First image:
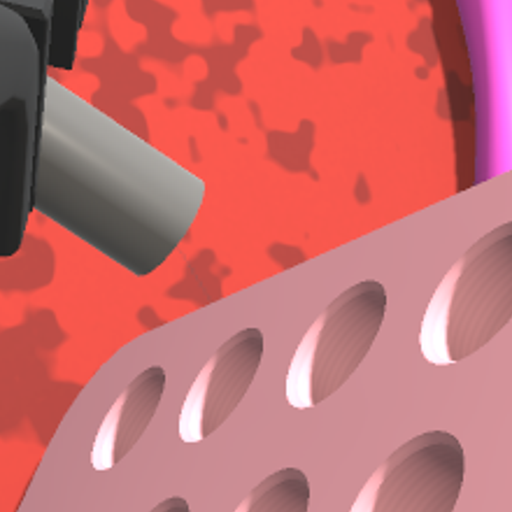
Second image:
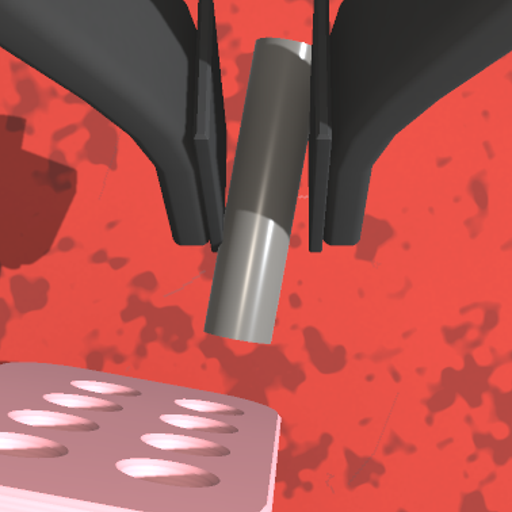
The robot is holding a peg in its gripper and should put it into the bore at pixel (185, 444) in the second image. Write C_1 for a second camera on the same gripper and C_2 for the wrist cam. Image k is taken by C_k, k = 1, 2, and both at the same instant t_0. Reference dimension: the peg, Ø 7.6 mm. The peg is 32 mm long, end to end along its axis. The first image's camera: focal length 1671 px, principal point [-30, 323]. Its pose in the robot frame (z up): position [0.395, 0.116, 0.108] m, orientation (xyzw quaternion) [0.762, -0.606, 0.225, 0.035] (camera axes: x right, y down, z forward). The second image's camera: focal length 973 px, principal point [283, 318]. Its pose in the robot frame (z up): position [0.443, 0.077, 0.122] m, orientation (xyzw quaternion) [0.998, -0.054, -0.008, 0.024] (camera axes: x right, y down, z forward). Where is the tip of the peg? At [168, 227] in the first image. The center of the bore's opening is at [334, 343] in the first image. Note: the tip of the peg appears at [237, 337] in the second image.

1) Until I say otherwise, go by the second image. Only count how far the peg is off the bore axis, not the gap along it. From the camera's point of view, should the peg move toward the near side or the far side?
Toward the near side.
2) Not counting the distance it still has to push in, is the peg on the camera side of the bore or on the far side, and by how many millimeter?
On the far side, 5 mm.
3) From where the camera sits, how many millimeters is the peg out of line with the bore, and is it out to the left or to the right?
3 mm, to the right
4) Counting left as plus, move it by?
3 mm
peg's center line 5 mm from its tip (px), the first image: [107, 187]
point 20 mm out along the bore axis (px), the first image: [83, 175]
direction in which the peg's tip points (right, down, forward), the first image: [0.82, 0.52, 0.22]
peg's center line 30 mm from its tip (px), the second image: [286, 66]
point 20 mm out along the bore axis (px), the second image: [219, 258]
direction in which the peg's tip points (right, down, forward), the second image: [-0.18, 0.98, 0.05]
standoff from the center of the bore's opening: 12 mm
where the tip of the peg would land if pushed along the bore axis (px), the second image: [218, 441]
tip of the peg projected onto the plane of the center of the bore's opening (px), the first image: [307, 320]
